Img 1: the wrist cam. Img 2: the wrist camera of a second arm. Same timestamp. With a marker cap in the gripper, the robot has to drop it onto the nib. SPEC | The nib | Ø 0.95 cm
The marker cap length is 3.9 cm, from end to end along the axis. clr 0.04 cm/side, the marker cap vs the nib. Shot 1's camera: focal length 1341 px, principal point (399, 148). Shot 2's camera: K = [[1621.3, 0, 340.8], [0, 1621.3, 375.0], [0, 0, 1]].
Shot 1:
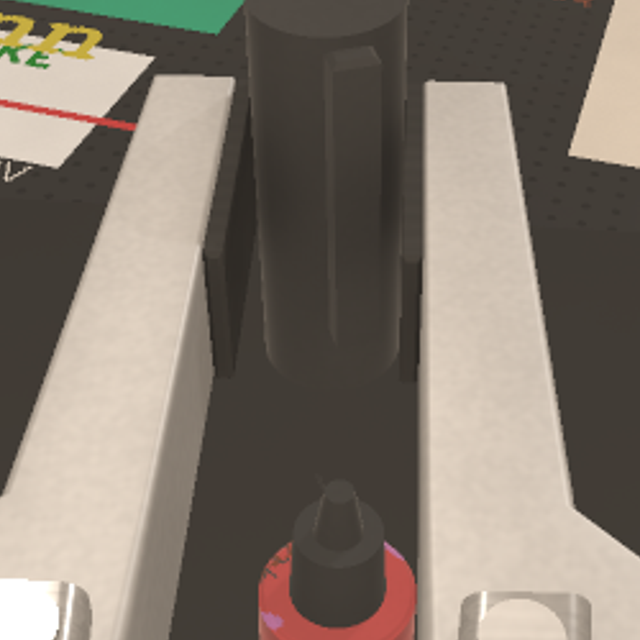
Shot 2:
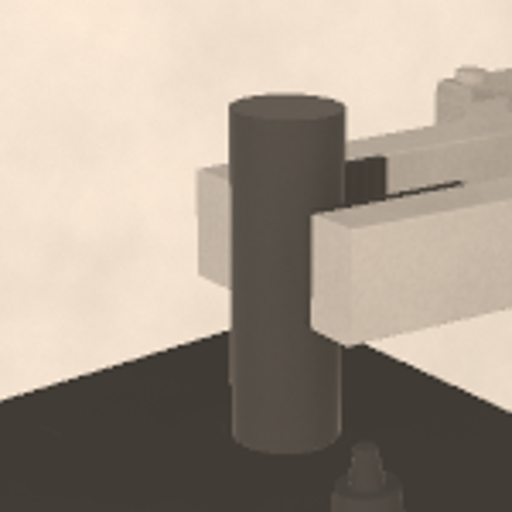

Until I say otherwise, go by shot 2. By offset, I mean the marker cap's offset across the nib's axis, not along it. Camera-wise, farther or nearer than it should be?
Nearer
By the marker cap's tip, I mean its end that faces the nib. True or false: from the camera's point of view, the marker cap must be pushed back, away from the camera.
True
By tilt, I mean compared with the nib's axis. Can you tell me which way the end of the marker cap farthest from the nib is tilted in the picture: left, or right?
Right
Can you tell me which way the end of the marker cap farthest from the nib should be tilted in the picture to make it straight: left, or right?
Left
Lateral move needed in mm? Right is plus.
9.6 mm
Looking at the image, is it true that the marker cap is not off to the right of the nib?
Yes
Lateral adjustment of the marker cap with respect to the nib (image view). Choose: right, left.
Right
